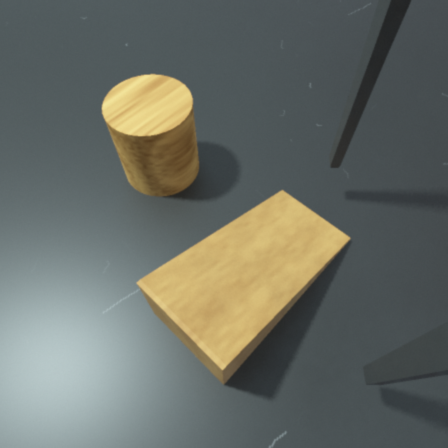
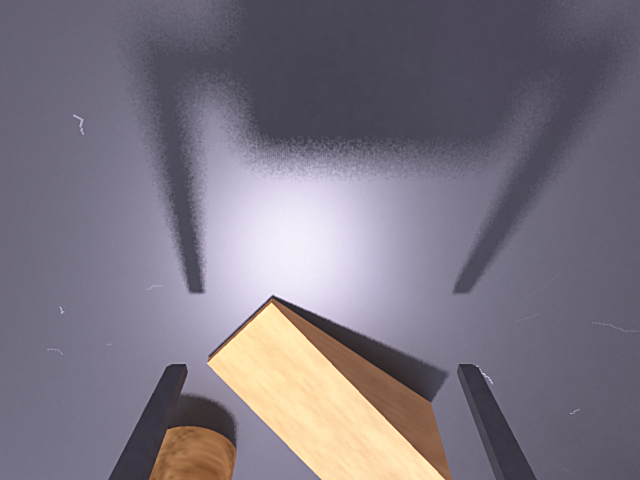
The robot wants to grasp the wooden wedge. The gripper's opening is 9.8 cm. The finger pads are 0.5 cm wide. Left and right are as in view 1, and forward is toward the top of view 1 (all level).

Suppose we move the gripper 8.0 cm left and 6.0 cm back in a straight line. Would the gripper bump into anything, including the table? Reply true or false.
true
